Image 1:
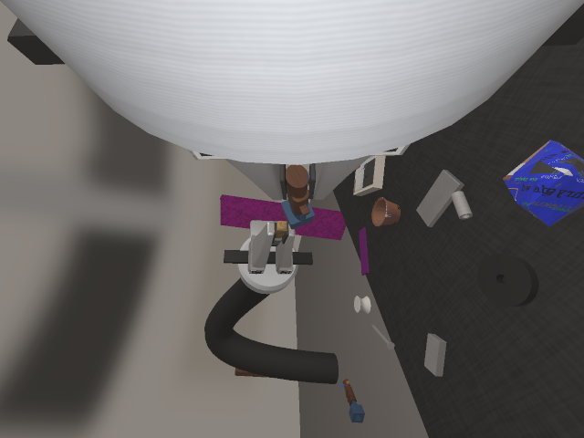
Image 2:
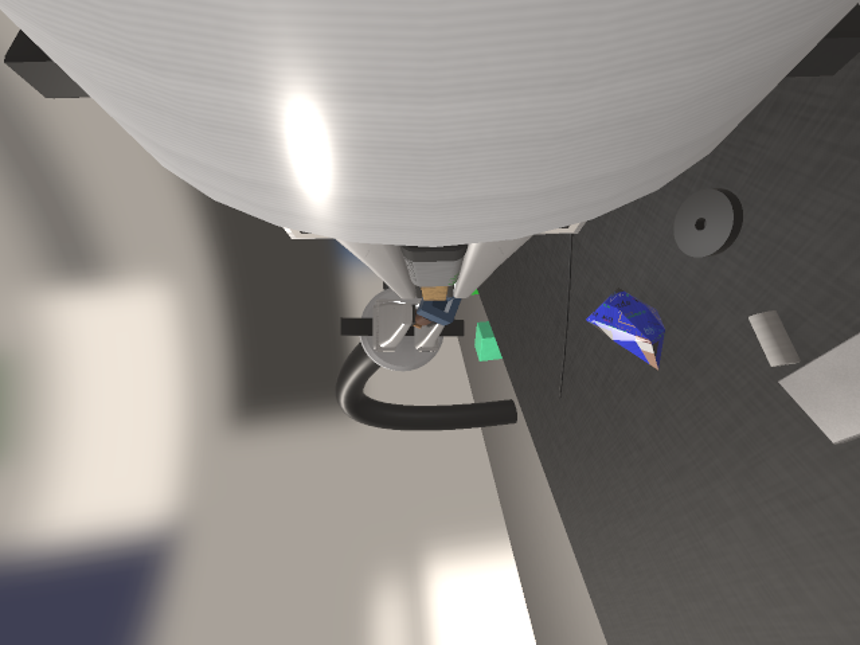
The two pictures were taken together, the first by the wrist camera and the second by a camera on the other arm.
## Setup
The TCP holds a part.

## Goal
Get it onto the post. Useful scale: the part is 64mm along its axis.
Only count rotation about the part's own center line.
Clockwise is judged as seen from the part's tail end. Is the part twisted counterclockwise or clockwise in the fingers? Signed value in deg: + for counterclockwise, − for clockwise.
23
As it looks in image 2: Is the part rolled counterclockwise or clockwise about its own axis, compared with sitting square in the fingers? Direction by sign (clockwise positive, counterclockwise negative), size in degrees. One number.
23
